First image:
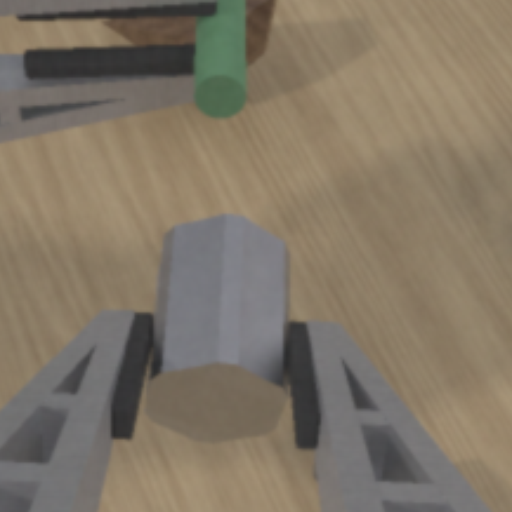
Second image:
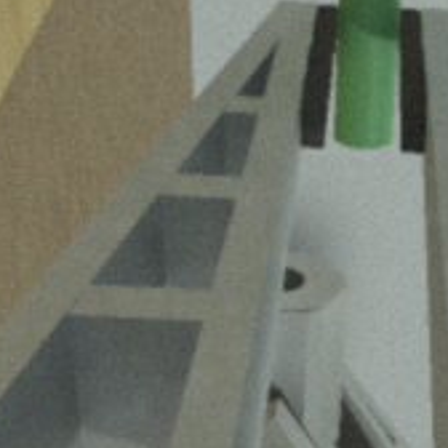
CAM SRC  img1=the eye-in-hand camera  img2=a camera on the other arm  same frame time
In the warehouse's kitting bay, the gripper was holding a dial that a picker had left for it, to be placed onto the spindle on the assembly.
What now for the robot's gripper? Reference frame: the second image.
Shift the dial 9.7 mm right and 1.2 mm to the near side. Then guide it straight on.
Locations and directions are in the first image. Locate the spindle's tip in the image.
[220, 97]
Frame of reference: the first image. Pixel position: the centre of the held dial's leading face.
[223, 260]
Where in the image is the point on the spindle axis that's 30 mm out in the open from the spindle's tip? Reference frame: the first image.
[218, 270]
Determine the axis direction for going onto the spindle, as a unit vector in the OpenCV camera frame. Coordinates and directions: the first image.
[0.00, -0.86, 0.50]
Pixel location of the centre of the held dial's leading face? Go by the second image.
[276, 279]
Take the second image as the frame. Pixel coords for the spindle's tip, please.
[362, 138]
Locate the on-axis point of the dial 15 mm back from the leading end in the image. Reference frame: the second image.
[272, 383]
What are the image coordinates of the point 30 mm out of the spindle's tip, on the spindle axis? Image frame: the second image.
[351, 358]
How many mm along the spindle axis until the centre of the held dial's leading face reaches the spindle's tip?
19.5 mm
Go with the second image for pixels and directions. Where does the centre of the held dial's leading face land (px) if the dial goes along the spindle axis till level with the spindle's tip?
[279, 131]
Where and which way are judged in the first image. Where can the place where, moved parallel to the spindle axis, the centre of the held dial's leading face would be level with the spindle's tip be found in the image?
[223, 155]
